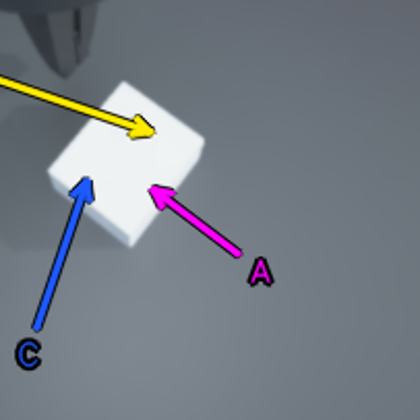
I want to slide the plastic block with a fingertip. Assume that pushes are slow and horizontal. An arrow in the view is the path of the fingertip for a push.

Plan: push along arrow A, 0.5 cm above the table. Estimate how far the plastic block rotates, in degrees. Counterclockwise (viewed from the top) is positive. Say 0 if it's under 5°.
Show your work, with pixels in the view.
The push goes from (238, 253) to (153, 189).
In the view, it goes mostly left.
The center of mass is at (126, 164). Projected to the push's height, it's at (126, 169).
The push's line passes through the center of mass.
Pushing left, through the center of mass, slides it with almost no turn.
Answer: 0
